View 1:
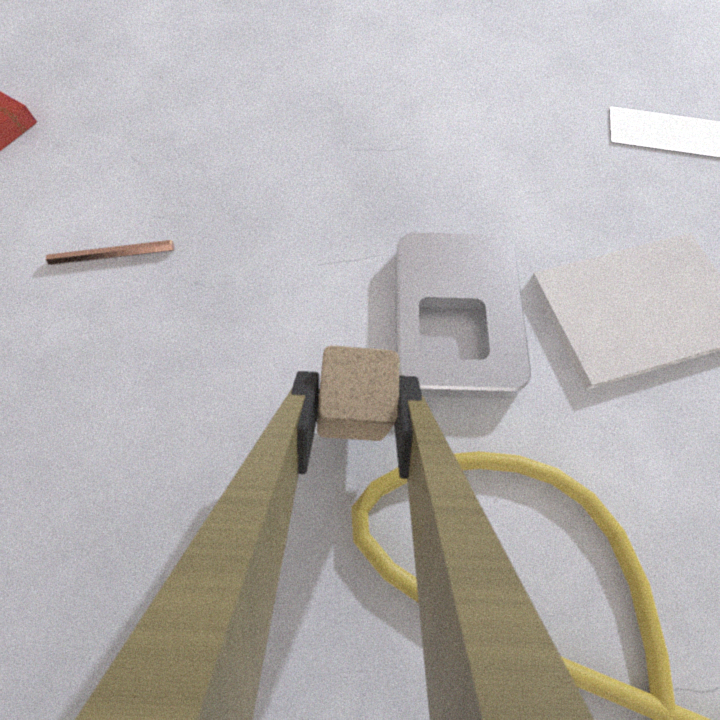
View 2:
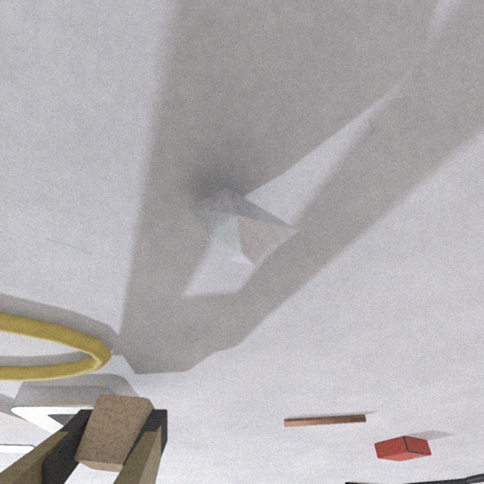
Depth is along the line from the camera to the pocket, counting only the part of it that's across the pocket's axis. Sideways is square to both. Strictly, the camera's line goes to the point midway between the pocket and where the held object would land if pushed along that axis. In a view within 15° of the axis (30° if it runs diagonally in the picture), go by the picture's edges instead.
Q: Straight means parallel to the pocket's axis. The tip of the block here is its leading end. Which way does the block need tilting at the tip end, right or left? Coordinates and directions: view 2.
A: Left
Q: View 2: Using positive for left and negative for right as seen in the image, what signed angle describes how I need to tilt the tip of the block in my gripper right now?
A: 5.1°
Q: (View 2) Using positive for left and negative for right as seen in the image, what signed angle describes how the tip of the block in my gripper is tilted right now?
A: -5.1°
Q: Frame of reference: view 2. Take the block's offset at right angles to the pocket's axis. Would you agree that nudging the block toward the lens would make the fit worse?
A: Yes
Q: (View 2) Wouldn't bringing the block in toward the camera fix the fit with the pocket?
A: No
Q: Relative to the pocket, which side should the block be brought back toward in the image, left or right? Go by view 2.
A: Left
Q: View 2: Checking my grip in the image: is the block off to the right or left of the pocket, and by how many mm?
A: Right, 18.0 mm
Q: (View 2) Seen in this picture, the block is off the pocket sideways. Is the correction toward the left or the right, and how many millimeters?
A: Toward the left, 18.0 mm
